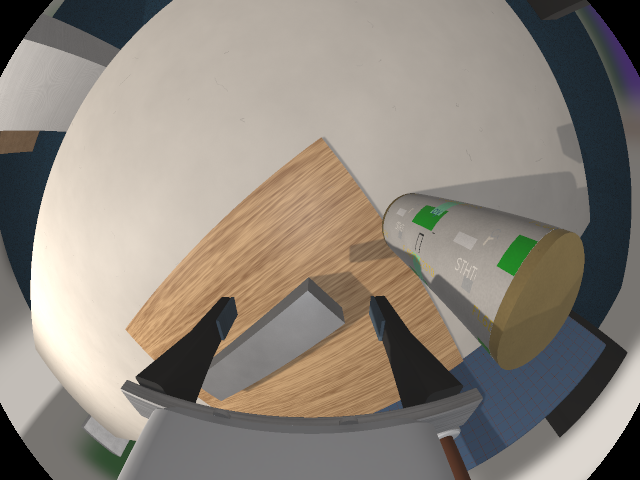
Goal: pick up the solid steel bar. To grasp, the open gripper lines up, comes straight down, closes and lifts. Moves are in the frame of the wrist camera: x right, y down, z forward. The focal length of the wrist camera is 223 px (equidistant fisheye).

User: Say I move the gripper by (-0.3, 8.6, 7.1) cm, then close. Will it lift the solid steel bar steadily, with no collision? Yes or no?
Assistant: No

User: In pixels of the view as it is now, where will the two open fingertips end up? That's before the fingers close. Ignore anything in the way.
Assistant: (266, 365) and (346, 365)

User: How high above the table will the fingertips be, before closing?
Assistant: 1.2 cm
